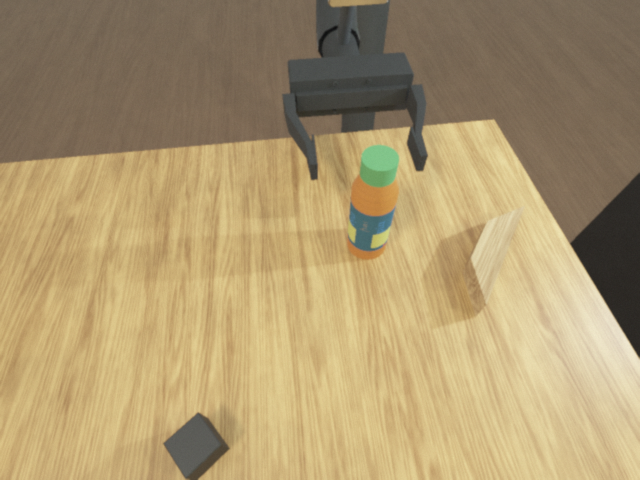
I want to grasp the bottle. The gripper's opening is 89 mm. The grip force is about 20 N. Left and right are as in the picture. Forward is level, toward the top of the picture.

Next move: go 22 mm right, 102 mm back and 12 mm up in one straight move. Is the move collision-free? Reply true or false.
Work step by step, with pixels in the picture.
Path of the gripper's tip: (368, 168) to (413, 260)
Height above the table: 71 mm to 83 mm
Nothing is in the way.
Answer: true
